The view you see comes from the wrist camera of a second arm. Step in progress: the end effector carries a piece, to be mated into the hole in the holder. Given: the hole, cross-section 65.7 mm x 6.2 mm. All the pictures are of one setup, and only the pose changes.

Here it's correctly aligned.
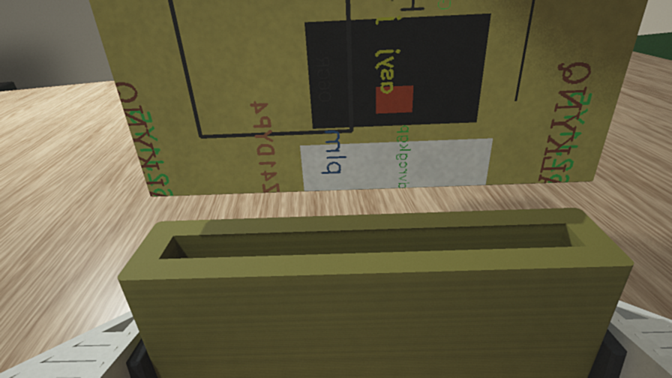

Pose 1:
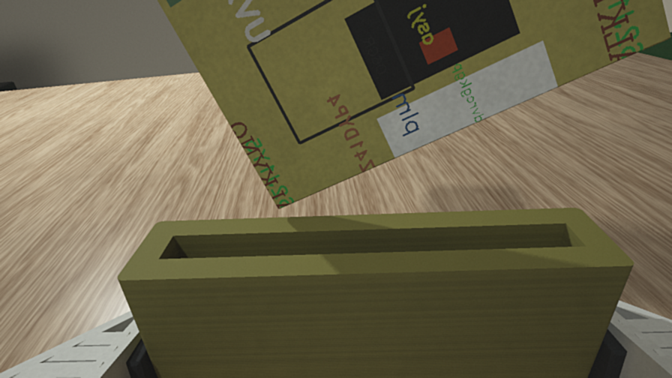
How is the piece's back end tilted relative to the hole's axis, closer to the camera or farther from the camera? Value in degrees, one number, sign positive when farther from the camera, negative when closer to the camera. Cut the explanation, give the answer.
7

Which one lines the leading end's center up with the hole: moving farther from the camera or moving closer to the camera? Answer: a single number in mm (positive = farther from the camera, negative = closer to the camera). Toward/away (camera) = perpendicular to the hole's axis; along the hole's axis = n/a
-11.3

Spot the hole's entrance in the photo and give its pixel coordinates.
(367, 240)

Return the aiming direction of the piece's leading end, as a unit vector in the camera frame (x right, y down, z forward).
[0.45, 0.85, 0.27]

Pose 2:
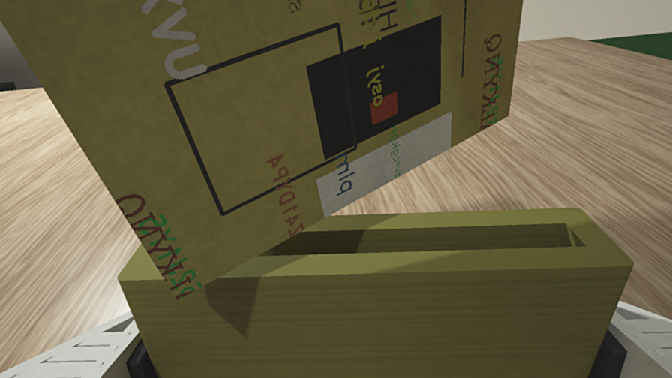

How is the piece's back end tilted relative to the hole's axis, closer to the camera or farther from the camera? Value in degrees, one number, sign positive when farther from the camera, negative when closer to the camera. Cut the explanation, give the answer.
-9

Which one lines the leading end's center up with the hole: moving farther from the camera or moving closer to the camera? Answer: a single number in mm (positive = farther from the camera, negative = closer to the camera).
-4.0

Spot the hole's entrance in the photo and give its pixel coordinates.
(367, 240)

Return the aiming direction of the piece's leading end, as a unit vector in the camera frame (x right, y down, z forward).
[0.15, 0.78, 0.60]

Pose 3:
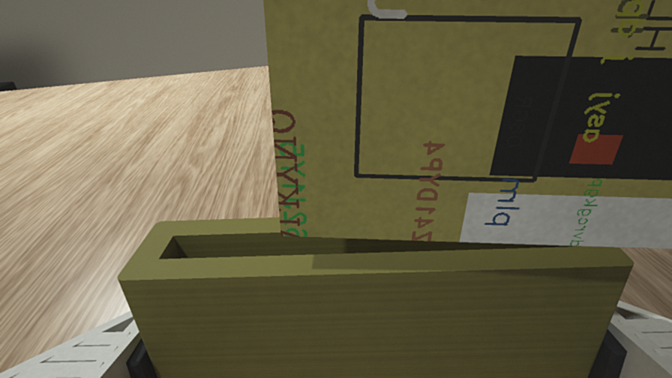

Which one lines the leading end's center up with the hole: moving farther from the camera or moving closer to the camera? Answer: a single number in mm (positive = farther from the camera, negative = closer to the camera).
4.1

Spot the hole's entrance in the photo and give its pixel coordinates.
(367, 240)

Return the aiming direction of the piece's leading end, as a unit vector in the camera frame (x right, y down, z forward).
[-0.01, 0.87, 0.49]

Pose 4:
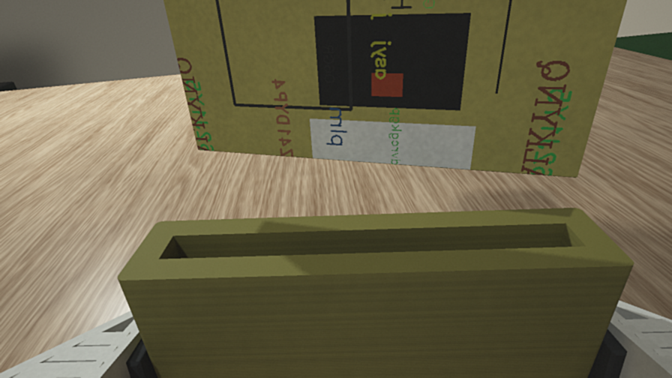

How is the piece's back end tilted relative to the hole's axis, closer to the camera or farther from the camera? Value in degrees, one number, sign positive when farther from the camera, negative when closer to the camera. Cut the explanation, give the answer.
0

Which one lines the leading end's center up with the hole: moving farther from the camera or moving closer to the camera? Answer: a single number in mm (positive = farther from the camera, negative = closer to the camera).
-10.2

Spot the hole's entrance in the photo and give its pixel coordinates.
(367, 240)

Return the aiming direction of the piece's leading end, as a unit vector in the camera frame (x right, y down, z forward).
[0.04, 0.87, 0.49]
